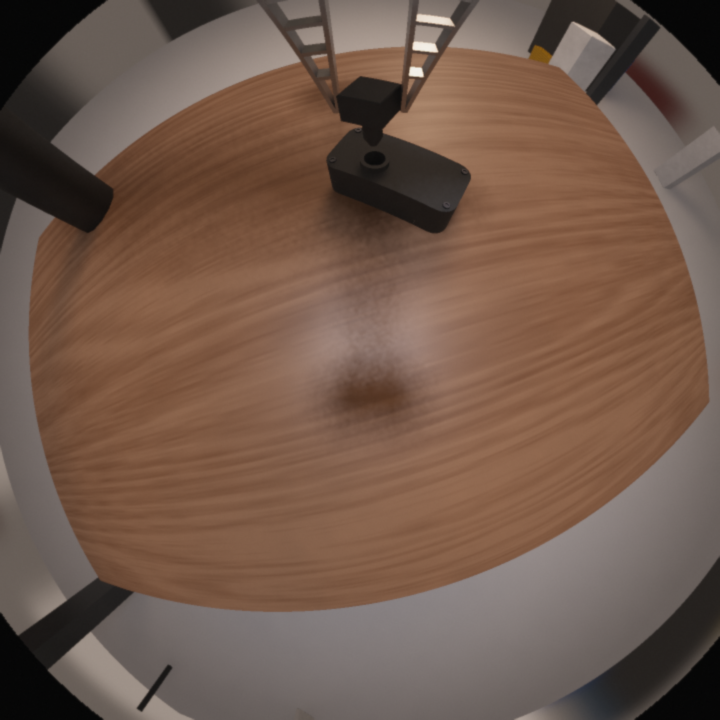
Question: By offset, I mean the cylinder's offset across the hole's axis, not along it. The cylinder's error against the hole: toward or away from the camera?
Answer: Toward

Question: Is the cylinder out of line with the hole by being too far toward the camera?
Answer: Yes

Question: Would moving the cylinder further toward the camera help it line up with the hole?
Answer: No

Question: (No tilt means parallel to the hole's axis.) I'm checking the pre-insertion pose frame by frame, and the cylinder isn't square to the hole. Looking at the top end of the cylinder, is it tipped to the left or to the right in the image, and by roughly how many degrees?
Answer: To the left, about 3°

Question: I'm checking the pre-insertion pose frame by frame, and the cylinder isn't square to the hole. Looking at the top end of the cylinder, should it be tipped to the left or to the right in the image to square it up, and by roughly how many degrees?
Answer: To the right, about 3°

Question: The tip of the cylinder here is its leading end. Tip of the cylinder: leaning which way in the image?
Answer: Right
